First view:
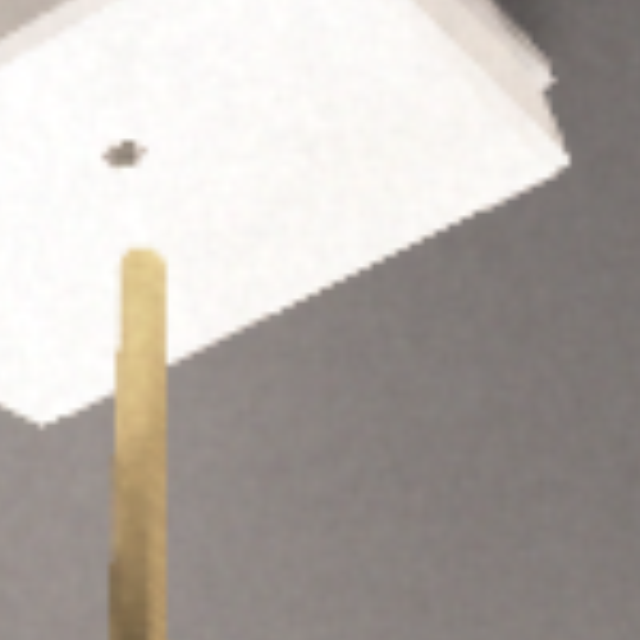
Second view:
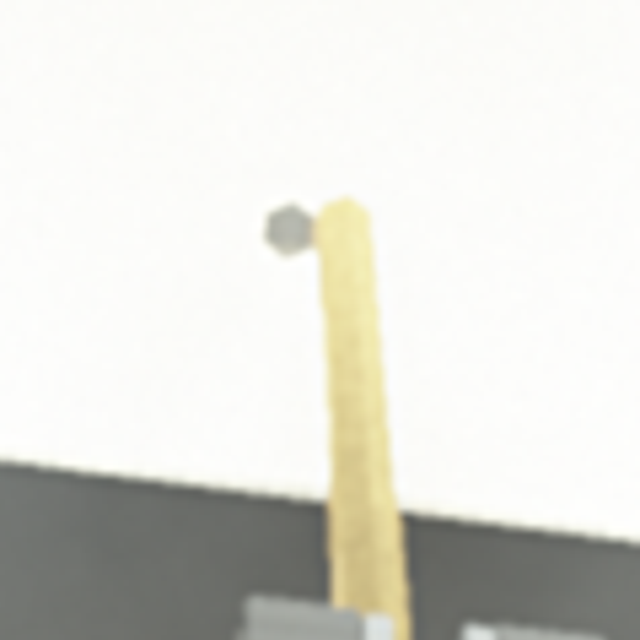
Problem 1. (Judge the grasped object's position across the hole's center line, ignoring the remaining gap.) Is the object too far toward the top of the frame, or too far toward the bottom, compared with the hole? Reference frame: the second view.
Too far toward the top
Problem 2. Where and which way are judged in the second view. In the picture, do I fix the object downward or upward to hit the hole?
Fix it downward in the picture.
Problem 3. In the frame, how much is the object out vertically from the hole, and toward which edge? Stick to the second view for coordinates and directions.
2.6 mm, toward the top edge
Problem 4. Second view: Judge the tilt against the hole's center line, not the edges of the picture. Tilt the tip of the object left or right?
Left
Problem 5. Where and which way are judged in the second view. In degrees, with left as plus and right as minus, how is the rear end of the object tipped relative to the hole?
+6.9°
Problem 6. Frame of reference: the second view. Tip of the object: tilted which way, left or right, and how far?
6.9° to the right
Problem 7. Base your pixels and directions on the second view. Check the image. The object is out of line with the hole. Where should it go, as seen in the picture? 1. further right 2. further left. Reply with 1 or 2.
2
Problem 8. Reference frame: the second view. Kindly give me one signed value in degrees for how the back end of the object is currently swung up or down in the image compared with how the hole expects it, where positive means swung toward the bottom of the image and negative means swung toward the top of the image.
+19.5°
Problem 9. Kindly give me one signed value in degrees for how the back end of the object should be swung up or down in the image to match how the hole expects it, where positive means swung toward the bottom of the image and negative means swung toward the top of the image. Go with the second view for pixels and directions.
-19.5°
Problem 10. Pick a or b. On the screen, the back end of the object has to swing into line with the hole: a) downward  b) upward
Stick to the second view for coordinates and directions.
b
